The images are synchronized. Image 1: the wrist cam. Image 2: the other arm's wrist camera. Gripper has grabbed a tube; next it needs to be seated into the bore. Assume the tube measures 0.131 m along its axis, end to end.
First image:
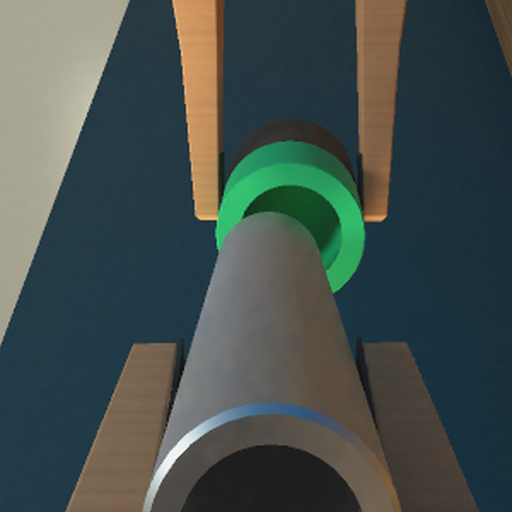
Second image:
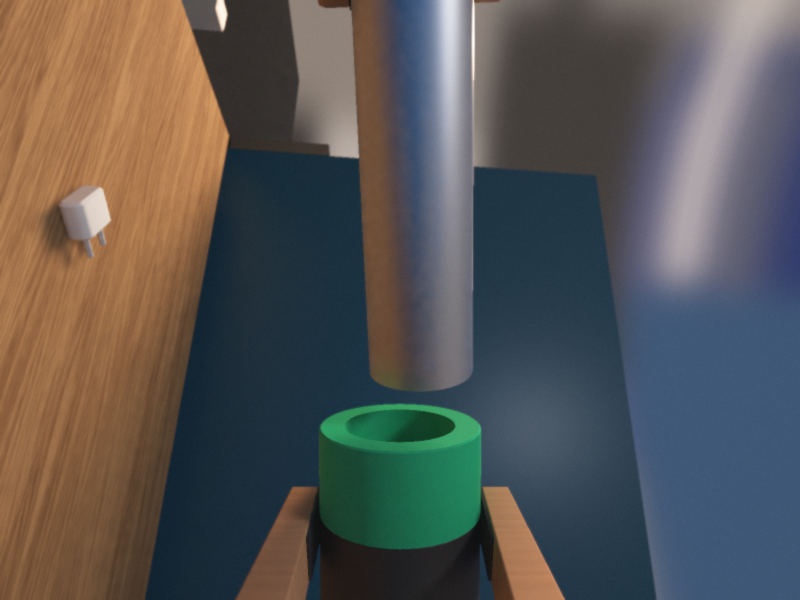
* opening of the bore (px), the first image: (290, 235)
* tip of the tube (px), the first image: (269, 263)
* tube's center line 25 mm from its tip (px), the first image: (269, 287)
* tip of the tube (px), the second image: (420, 369)
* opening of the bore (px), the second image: (399, 424)
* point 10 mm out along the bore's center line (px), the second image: (399, 384)
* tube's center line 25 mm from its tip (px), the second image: (418, 272)
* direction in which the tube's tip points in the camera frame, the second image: [0.03, 0.97, 0.25]
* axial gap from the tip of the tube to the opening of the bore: 13.3 mm
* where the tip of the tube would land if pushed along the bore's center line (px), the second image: (420, 421)
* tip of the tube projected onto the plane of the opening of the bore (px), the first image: (270, 243)
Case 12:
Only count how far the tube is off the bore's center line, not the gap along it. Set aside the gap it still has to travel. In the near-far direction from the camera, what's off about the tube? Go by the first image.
It's too far from the camera.
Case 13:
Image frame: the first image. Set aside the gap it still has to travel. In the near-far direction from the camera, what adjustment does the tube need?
Move it nearer the camera.
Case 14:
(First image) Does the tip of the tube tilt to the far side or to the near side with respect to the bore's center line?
far side
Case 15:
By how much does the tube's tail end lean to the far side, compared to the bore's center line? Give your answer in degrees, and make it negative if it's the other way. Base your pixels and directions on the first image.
-12
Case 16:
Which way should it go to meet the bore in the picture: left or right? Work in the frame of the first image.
Right
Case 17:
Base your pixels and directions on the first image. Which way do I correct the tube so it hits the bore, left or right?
right
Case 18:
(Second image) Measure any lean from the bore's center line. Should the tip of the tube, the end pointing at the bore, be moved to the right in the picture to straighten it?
No
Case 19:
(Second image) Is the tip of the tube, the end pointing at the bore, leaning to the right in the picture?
Yes
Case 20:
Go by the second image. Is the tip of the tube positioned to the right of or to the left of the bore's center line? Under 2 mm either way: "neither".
right
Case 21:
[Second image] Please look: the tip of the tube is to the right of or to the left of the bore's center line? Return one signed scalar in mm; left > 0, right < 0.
-5.2
